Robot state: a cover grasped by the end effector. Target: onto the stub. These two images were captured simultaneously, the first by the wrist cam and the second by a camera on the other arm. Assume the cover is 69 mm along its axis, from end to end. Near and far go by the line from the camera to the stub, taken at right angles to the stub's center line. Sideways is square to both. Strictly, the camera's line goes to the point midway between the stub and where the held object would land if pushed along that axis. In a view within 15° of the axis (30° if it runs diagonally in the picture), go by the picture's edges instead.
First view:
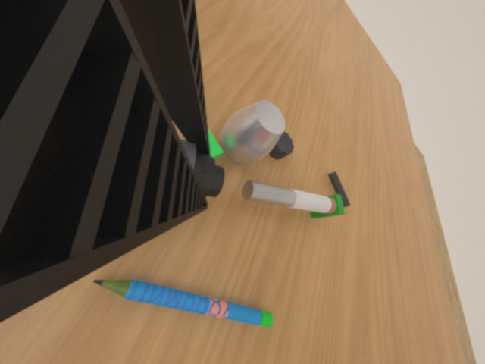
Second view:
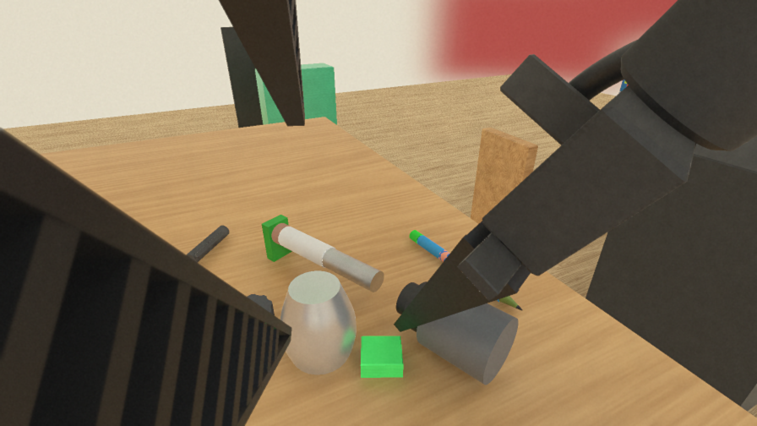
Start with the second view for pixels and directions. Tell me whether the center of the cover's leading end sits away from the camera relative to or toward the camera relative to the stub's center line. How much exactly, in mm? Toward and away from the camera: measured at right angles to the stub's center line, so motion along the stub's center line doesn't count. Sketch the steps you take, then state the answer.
The second view: leading end at (406, 297), stub at (377, 281)
The first view: leading end at (217, 181), stub at (247, 190)
Let g be the gap along the axis, d the offset away from the second view's camera, and s the offset downward in the second view
s ≈ 0.8 mm
In the second view it looks 22.7 mm out along the axis: 0.88 g + 0.48 d = 22.7
In the first view it looks -1.9 mm across the axis (down is positive): 0.91 d - 0.42 s = -1.9
Solving: g = 26.7 mm, d = -1.7 mm
Answer: 1.7 mm toward
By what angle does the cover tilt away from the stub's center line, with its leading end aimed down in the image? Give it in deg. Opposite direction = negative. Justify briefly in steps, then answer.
Leading end at (406, 297)
50 mm back along its center line: (471, 334)
If it were straight, that would be at (473, 331)
The difference has a component of 3.4 px down in the image
At about 1.65 px/mm, that's 3.4 / 1.65 = 2.1 mm
Its rear end leans asin(2.1 / 50) = 2° that way, so its leading end points up in the image
Answer: -2
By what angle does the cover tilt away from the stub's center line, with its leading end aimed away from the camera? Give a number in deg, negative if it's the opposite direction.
+2
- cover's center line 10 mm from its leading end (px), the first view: (204, 178)
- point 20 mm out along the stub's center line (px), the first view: (225, 186)
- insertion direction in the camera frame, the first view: [0.85, 0.18, 0.50]
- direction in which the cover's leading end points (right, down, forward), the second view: [-0.74, -0.32, 0.59]
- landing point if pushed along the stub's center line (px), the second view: (375, 282)
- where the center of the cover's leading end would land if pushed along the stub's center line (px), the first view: (247, 187)
